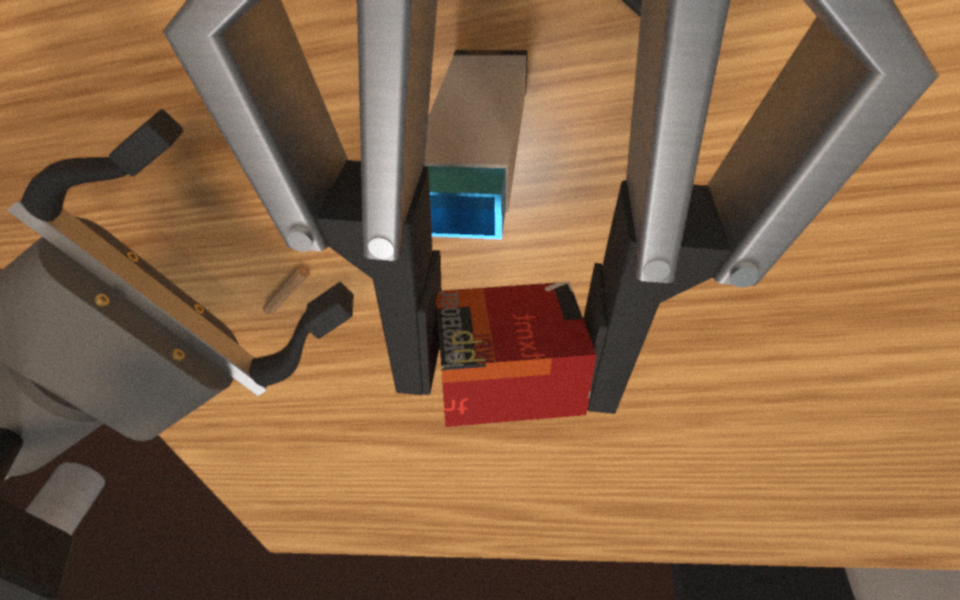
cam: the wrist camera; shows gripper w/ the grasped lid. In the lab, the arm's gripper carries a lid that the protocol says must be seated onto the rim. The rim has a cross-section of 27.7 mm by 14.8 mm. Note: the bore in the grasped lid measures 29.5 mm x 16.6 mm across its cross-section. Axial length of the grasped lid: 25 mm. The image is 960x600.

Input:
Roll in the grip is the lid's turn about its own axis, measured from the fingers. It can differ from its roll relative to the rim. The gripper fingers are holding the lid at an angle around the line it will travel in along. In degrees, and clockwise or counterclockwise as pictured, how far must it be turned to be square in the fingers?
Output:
2 degrees, clockwise

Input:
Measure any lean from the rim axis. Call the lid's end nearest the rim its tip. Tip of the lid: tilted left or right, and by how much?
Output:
Left by 12°

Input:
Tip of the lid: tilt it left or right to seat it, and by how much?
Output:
Right by 12°

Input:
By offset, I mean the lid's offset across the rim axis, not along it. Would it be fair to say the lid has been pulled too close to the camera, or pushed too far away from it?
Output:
pushed

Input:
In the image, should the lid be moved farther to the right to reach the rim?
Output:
No

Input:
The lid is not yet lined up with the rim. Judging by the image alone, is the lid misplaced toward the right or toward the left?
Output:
Toward the right

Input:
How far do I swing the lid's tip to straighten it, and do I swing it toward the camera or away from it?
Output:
5°, toward the camera
